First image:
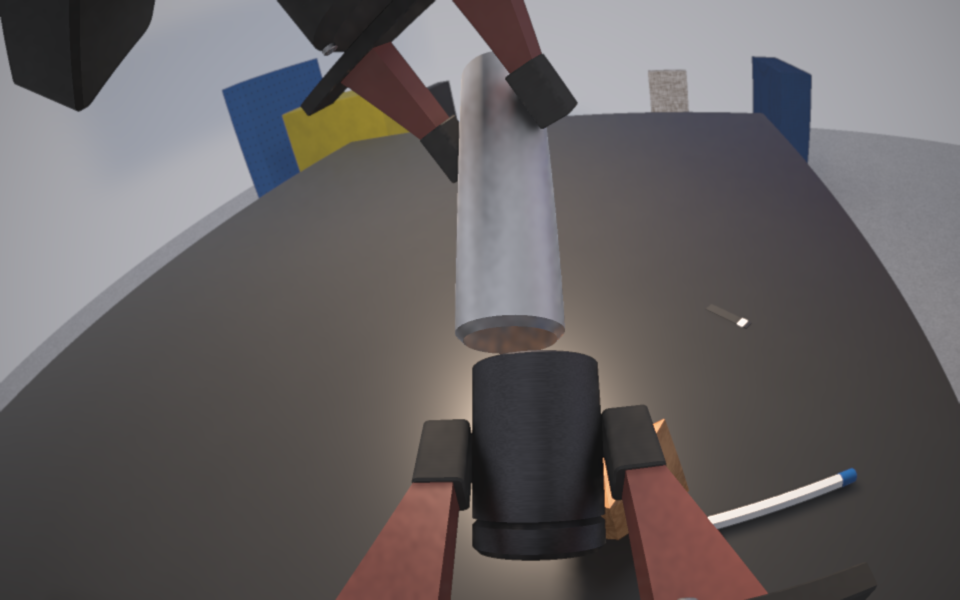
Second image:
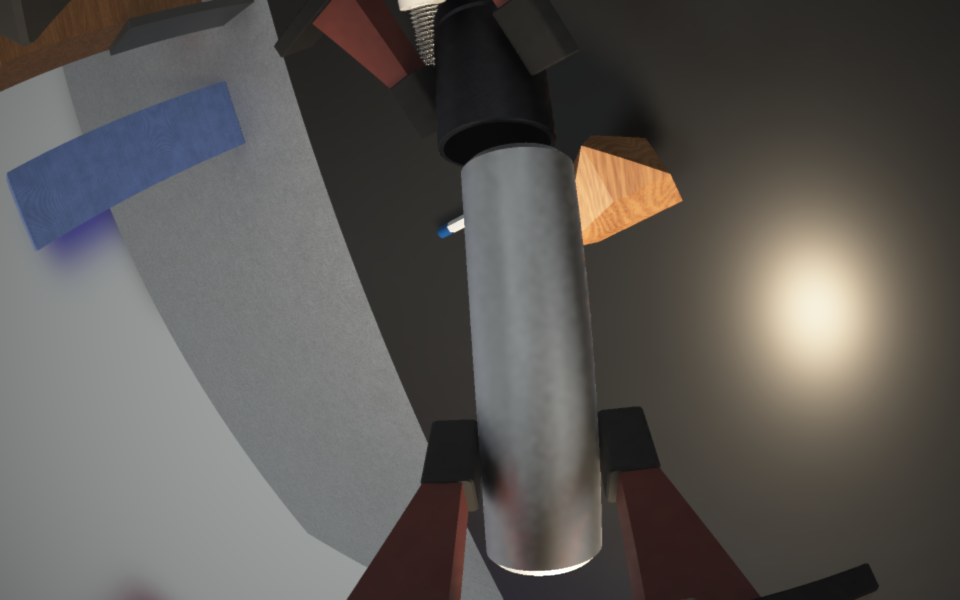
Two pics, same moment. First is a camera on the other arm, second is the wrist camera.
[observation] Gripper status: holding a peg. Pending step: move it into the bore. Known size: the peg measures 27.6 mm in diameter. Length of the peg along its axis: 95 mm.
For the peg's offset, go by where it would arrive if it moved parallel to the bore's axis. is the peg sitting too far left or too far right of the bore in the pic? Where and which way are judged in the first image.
too far left
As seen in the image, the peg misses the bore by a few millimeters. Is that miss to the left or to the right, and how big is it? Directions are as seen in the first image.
To the left, 6 mm
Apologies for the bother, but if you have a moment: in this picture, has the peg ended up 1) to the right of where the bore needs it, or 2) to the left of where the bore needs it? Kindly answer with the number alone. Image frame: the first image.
2
